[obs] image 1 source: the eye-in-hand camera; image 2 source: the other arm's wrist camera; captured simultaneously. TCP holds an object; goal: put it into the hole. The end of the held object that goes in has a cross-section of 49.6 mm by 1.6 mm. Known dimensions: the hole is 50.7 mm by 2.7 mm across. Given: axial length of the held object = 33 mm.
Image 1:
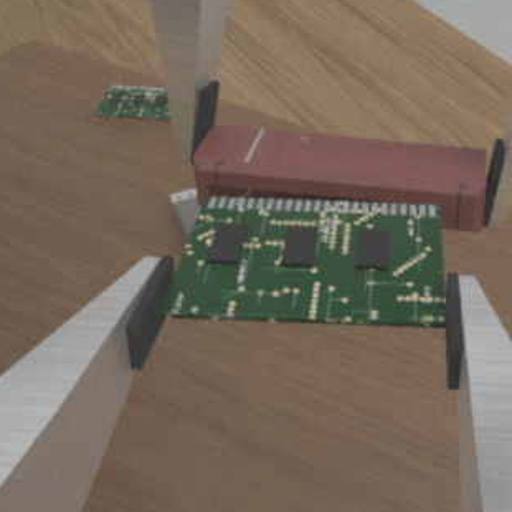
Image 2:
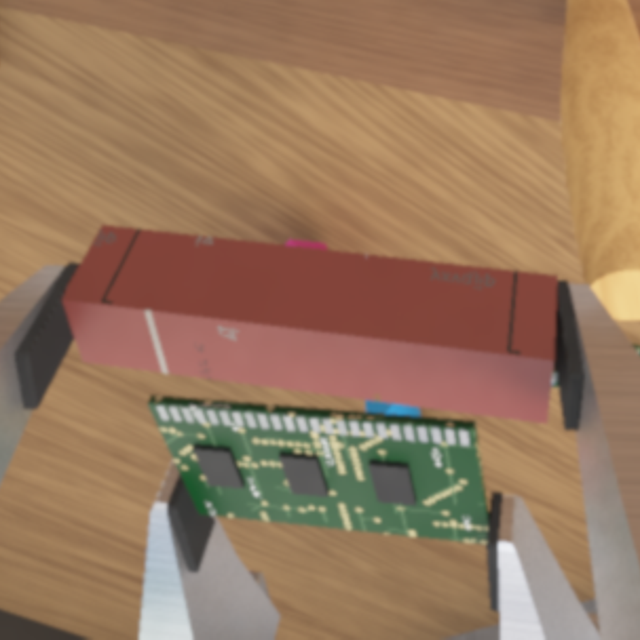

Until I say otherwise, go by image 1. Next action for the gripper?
Tilt the object's tail end 5° left, pivoting on its leading end. Move the object 1.1 mm left and 5.2 mm away from the camera. Then slide it straight in.
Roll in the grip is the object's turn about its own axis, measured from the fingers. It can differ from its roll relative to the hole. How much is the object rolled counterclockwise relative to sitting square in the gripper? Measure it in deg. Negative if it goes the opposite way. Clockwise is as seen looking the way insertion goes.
0
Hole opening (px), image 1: (317, 200)
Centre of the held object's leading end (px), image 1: (322, 203)
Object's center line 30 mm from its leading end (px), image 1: (305, 308)
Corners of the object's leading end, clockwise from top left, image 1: (208, 195), (436, 204), (436, 210), (208, 202)
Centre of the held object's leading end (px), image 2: (306, 411)
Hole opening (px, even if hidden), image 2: (294, 352)
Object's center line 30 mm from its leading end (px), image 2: (339, 516)
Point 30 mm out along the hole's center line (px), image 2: (310, 463)
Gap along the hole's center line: 7.0 mm
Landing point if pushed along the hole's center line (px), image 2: (302, 383)
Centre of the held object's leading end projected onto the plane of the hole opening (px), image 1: (328, 183)
